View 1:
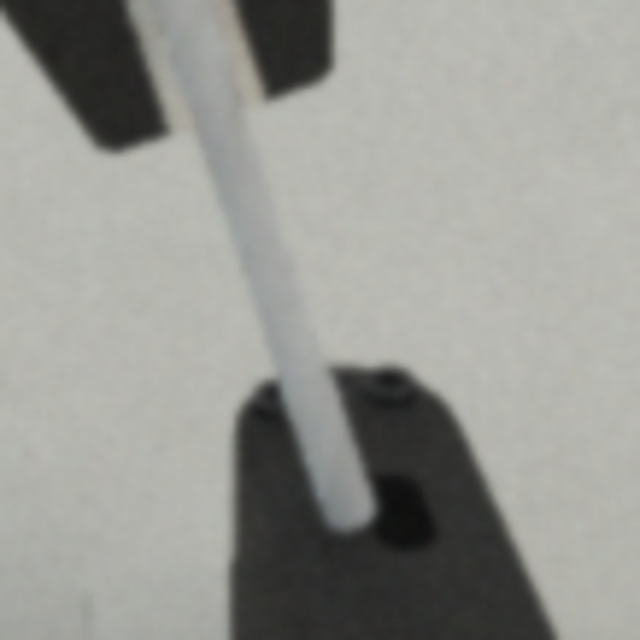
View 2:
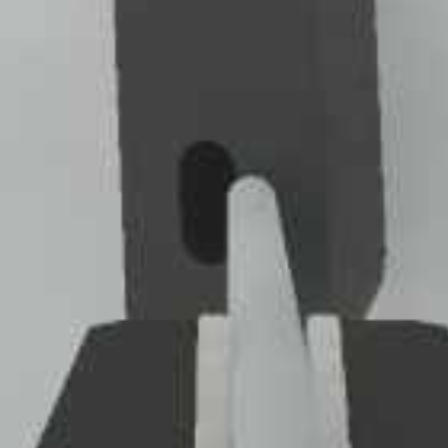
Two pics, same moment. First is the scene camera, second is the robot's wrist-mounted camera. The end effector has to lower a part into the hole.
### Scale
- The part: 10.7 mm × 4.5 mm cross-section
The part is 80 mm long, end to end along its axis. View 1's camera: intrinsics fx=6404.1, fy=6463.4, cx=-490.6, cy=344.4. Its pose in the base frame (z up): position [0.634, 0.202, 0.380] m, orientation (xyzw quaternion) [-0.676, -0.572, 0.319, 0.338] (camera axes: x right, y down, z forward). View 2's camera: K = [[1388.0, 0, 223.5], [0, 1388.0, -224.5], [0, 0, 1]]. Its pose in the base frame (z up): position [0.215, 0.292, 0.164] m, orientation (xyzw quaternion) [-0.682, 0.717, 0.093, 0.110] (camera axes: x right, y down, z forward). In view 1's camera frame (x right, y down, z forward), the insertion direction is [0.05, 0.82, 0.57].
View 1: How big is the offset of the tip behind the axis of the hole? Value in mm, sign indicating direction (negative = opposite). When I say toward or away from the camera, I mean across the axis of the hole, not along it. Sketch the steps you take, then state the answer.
View 1: tip at (343, 493), hole at (398, 511)
View 2: tip at (251, 232), hole at (208, 202)
Let g be the gap along the axis, d the offset away from view 1's camera, and s the offset to the right in view 1
s ≈ -5.0 mm
In view 1 it looks 1.4 mm out along the axis: 0.81 g + 0.59 d = 1.4
In view 2 it looks 4.8 mm across the axis (down is positive): 0.54 d - 0.84 s = 4.8
Solving: g = 0.9 mm, d = 1.1 mm
Final answer: 1.1
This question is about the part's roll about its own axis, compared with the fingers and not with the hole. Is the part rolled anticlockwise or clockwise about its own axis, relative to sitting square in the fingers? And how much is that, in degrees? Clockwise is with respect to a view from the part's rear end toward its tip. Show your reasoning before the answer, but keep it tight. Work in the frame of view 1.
Across its tip, its midline runs from (325, 499) to (360, 487)
Square in the fingers, that would run from (325, 499) to (360, 487)
So it's rolled about 0°
Final answer: 0°
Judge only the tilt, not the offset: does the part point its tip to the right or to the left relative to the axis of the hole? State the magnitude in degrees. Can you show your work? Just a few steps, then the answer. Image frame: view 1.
Tip at (343, 493)
50 mm back along its center line: (209, 90)
If it were straight, that would be at (359, 21)
The difference has a component of 146.8 px to the left
At about 11.67 px/mm, that's 146.8 / 11.67 = 12.6 mm
Its rear end leans asin(12.6 / 50) = 15° that way, so its tip points to the right
Final answer: Right, 15°
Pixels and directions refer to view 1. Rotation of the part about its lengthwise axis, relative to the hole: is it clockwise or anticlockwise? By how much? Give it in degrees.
Clockwise, 2°
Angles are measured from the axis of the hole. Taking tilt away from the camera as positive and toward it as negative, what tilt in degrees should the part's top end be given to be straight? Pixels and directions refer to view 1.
+10°
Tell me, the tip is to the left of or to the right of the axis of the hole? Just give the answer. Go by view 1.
Left
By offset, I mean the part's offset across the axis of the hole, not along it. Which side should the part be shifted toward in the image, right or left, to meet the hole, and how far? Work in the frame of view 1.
Right, 5.0 mm
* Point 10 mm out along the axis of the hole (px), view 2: (176, 233)
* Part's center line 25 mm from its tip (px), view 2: (257, 299)
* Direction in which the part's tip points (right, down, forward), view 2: [0.00, 0.12, 0.99]
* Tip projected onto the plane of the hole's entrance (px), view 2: (254, 229)
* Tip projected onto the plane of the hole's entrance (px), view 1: (343, 501)
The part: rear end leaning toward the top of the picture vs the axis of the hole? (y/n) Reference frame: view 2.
Yes
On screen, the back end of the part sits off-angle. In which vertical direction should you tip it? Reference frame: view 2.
Down
